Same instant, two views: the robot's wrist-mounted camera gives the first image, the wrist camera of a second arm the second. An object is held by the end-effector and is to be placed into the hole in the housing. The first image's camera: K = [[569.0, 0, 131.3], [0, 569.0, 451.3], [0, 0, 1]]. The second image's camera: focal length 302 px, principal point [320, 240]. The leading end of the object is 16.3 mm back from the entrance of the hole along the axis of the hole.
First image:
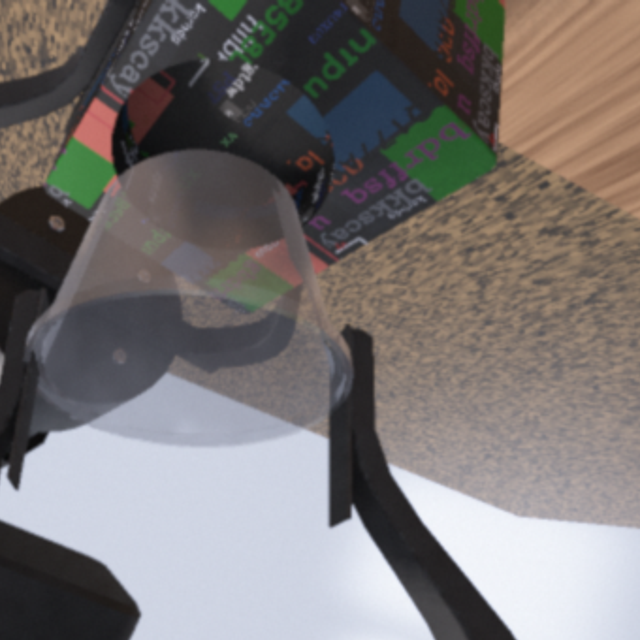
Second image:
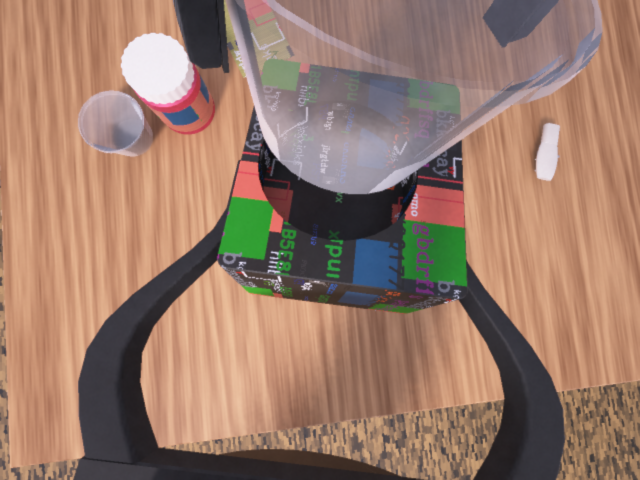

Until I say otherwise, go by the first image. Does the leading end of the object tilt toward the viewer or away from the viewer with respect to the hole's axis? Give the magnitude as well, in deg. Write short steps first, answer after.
If it were straight, the object would be seen about 49° from end-on
It's seen about 48° from end-on
Its tail end leans 49 - 48 = 1° toward the viewer, so its leading end points away from the viewer
=> Away, 1°
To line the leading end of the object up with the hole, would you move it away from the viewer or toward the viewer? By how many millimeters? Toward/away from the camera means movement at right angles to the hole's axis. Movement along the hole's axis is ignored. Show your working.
The first image: leading end at [195, 233], hole at [217, 170]
The second image: leading end at [343, 121], hole at [339, 164]
Let g be the gap along the axis, d the offset away from the first image's camera, and s the offset to the right in the first image
s ≈ -0.9 mm
In the first image it looks 10.8 mm out along the axis: 0.68 g + 0.73 d = 10.8
In the second image it looks 9.0 mm out along the axis: 0.55 g - 0.73 d + 0.41 s = 9.0
Solving: g = 16.4 mm, d = -0.5 mm
=> Away, 0.5 mm
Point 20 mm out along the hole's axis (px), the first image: [195, 252]
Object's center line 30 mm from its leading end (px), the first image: [183, 379]
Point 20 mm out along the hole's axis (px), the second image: [350, 110]
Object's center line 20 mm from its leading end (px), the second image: [377, 28]
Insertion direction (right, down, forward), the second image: [-0.06, 0.32, 0.95]
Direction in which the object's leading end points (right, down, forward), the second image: [-0.20, 0.38, 0.91]
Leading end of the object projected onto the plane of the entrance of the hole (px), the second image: [335, 163]
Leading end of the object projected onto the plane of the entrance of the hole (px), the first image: [214, 167]
